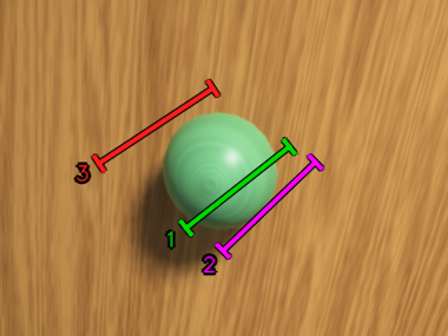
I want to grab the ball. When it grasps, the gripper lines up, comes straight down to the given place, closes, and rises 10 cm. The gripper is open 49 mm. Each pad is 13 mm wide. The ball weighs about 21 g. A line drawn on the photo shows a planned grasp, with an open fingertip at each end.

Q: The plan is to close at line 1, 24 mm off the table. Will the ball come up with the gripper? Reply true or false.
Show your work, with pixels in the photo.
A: Open fingertips: (186, 228) and (289, 146)
Way in: clear.
The fingers overlap it by 16 mm from their tips.
Width at the pads: 39 mm
Once gripped, the pads press on it about 15° from head-on.
Weight: about 21 g
Center of mass: (221, 172), 7 mm horizontally from the middle of where it's gripped
The pads can hold that.
Answer: true
